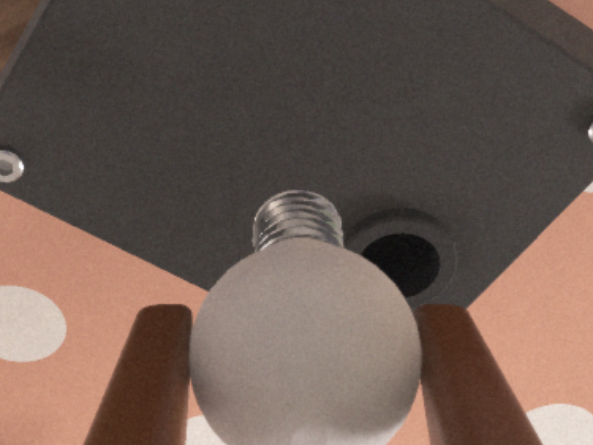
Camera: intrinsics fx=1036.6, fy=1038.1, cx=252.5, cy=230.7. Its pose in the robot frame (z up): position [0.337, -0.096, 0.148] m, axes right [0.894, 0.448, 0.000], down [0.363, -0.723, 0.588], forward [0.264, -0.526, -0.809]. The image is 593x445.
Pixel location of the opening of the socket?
(398, 266)
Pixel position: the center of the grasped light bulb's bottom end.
(296, 224)
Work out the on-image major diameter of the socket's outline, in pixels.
84 px
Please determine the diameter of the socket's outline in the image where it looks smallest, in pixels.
65 px
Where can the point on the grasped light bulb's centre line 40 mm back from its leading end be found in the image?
(309, 440)
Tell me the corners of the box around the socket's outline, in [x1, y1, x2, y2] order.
[356, 233, 440, 299]
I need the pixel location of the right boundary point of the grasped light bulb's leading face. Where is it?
(339, 218)
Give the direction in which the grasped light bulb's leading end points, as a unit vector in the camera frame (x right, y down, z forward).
[0.00, -0.55, 0.83]
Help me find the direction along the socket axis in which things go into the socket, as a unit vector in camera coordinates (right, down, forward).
[0.00, -0.59, 0.81]
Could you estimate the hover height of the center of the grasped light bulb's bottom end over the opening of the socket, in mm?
12 mm
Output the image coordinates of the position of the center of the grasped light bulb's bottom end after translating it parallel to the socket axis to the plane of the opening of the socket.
(294, 176)
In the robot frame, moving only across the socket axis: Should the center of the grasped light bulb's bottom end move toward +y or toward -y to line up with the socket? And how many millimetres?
-y, 7 mm
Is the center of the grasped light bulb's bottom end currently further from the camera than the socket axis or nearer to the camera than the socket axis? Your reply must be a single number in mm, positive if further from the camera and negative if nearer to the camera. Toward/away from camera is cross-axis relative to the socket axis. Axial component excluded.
-19
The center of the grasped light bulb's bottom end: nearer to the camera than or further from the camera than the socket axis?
nearer
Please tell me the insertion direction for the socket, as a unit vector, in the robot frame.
[0.00, 0.00, -1.00]
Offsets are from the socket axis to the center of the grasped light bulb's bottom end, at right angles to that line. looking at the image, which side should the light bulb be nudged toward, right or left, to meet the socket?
right
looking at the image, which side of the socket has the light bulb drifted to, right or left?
left
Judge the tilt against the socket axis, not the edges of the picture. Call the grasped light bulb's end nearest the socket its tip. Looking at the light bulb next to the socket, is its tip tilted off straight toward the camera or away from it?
Its tip is tilted off away from the camera.
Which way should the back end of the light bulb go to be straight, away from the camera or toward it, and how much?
Away from the camera, 2 degrees.
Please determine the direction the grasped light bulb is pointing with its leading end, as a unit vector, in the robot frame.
[0.02, -0.04, -1.00]
